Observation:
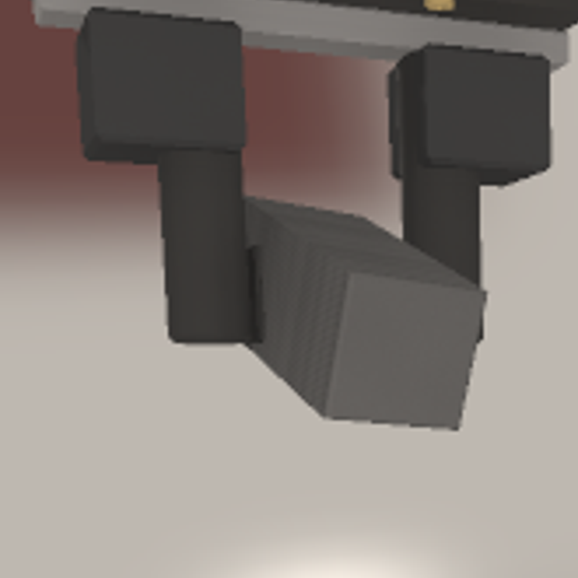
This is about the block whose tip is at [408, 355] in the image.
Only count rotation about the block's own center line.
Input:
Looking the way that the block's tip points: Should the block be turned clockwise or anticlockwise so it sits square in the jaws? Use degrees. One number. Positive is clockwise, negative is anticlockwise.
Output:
8.1
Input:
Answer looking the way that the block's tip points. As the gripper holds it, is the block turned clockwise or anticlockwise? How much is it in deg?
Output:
anticlockwise, 8.1°
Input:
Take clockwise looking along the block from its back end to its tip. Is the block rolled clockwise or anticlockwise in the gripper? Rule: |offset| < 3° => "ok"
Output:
anticlockwise
